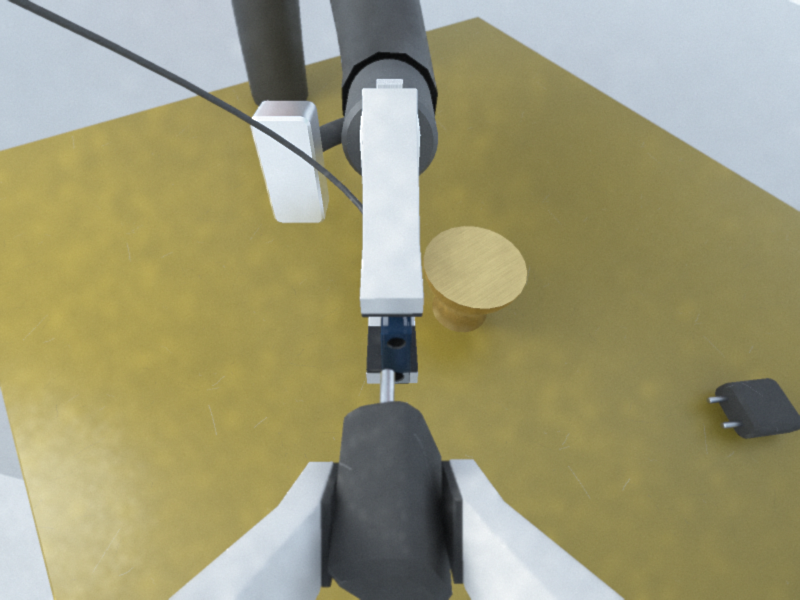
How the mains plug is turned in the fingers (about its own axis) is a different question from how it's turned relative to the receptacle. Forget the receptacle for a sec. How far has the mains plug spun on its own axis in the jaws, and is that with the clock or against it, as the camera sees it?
16 degrees against the clock

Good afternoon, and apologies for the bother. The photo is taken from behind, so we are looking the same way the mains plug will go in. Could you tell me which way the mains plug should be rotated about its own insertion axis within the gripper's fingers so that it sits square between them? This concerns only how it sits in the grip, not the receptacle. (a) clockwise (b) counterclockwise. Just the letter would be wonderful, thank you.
a

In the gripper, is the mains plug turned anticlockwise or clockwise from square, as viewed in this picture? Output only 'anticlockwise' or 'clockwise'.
anticlockwise

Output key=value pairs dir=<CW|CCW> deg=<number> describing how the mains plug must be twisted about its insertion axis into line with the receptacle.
dir=CW deg=16

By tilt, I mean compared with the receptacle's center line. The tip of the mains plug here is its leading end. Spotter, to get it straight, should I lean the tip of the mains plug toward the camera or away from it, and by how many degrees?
Toward the camera, 2°

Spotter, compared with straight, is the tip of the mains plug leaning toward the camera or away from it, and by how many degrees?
Away from the camera, 2°

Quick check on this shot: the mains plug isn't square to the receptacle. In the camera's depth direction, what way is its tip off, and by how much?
Away from the camera, 2°

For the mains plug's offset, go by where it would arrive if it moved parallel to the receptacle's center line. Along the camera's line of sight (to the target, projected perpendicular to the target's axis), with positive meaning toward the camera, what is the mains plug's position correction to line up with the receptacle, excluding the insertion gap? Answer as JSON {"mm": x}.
{"mm": 5}

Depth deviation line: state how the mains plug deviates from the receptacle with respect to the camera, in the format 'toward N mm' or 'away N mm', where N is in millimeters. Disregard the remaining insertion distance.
away 5 mm
